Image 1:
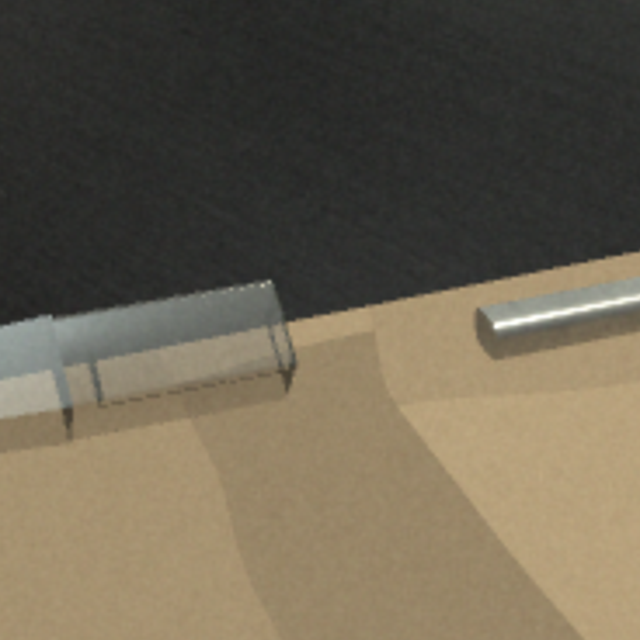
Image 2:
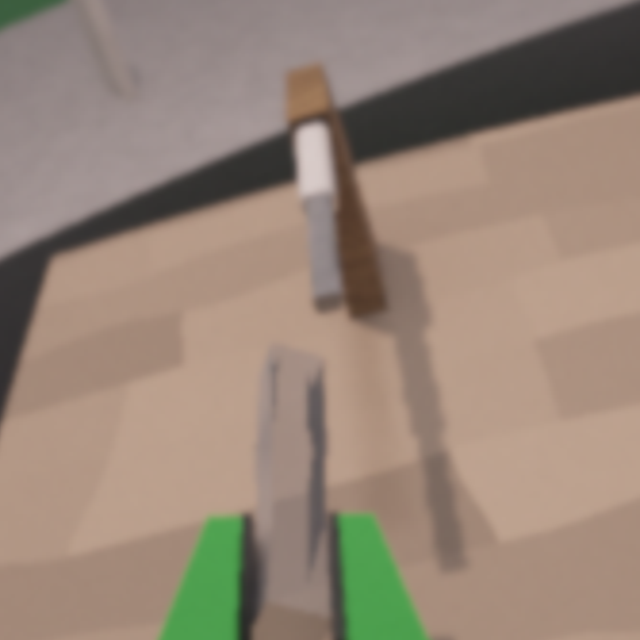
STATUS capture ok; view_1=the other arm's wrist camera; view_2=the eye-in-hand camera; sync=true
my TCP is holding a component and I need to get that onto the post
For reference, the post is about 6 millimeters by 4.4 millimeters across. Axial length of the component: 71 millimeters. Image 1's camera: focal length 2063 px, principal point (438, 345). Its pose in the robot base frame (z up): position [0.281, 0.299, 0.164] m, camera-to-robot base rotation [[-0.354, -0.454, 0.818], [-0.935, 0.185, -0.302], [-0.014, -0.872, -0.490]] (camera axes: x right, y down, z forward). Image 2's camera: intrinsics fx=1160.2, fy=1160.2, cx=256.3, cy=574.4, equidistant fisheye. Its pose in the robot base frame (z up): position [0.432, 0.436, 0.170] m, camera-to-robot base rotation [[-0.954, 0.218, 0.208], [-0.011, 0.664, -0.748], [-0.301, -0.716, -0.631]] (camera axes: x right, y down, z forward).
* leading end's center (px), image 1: (280, 339)
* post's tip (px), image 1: (486, 334)
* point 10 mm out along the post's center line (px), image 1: (394, 352)
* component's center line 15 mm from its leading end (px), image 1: (138, 365)
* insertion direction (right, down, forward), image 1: [0.94, -0.18, 0.30]
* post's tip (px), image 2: (328, 303)
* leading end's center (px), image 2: (291, 367)
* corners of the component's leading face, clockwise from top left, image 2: (272, 340), (324, 356), (308, 393), (257, 377)
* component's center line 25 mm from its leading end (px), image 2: (290, 444)
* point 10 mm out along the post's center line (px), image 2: (330, 327)
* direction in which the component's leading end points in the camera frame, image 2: [0.02, -0.67, 0.74]
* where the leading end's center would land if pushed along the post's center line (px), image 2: (289, 317)
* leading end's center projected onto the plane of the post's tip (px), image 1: (457, 305)
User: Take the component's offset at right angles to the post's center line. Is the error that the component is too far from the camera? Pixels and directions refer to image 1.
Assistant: Yes
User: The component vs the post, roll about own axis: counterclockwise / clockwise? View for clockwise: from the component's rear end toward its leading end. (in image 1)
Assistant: clockwise
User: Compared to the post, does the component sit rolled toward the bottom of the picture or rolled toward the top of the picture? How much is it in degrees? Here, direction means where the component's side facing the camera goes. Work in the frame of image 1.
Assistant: 36 degrees down
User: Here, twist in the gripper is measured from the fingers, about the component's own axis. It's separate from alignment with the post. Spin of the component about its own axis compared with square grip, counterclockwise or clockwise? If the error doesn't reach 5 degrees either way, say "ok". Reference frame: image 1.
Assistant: clockwise
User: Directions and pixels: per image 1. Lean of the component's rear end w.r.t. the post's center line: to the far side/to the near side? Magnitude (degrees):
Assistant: 1 degree to the far side
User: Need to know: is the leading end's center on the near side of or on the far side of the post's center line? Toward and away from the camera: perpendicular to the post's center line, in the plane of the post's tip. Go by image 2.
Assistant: far side
